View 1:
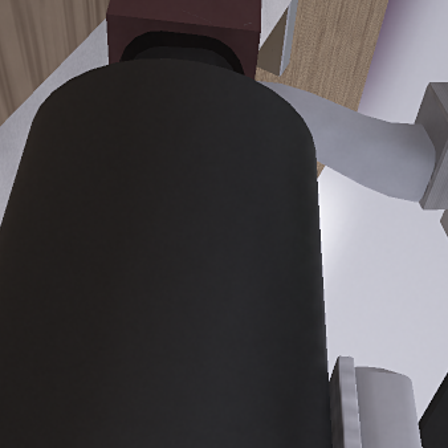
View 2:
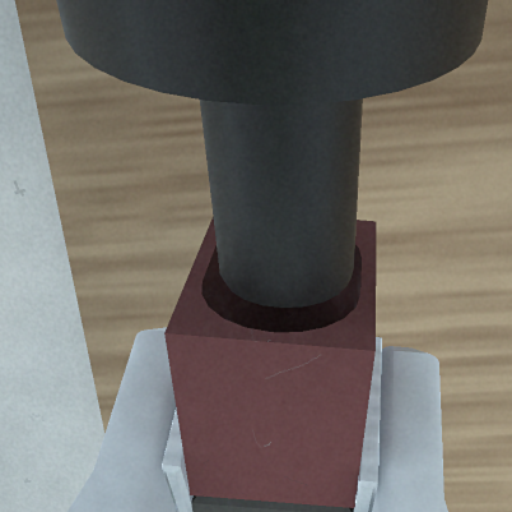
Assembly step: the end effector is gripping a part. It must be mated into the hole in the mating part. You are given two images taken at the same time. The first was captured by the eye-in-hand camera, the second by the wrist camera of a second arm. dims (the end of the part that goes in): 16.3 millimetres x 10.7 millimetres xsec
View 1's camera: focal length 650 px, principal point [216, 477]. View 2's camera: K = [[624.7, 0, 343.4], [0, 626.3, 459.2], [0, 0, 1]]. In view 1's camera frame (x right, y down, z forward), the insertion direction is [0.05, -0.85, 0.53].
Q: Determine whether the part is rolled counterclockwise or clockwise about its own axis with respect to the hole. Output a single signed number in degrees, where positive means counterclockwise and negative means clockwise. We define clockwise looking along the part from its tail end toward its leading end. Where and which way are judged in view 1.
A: 3
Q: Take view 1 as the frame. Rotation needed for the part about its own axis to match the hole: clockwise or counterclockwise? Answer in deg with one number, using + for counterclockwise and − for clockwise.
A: -3
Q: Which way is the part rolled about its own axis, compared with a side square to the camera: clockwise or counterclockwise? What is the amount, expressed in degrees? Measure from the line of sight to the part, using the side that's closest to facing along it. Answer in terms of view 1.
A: Counterclockwise, 8°
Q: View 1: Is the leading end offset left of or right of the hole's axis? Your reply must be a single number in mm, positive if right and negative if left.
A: 0.1
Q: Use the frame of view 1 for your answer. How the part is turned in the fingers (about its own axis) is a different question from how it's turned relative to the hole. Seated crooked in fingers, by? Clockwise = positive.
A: -3°
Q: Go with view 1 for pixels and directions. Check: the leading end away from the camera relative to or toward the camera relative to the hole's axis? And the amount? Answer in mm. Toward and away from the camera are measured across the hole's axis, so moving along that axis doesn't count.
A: Toward, 0.3 mm
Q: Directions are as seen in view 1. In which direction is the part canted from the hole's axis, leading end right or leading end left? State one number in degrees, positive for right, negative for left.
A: -1
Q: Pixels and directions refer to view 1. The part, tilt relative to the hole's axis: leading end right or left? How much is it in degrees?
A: Left, 1°
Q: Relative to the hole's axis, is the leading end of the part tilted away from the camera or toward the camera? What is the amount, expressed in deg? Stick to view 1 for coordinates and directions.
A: Toward, 2°
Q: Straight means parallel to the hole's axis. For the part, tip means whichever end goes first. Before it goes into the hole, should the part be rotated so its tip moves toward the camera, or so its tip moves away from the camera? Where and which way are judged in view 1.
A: It should be rotated so its tip moves away from the camera.
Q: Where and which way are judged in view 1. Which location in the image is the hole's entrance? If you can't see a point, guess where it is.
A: [181, 82]
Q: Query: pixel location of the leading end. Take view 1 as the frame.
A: [182, 84]
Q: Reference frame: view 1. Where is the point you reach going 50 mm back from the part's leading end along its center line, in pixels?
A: [150, 350]
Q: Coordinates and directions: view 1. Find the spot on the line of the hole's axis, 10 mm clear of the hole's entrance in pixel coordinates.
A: [176, 120]
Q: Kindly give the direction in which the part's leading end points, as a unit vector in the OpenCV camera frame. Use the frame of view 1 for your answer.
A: [0.04, -0.87, 0.49]
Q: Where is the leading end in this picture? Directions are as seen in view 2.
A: [288, 256]
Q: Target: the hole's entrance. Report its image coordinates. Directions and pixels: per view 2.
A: [285, 269]
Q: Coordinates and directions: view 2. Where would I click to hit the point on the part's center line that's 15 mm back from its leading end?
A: [282, 47]
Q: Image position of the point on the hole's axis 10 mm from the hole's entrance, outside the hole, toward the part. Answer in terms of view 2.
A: [286, 146]
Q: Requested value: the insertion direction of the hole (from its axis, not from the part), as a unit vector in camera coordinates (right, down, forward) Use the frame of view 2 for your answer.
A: [-0.07, 0.69, 0.72]
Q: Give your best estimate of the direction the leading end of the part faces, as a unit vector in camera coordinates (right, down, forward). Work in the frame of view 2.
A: [-0.04, 0.69, 0.72]
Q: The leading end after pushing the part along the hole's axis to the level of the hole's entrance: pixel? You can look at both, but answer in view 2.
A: [288, 270]
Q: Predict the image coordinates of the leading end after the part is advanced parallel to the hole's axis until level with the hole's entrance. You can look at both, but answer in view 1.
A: [182, 80]
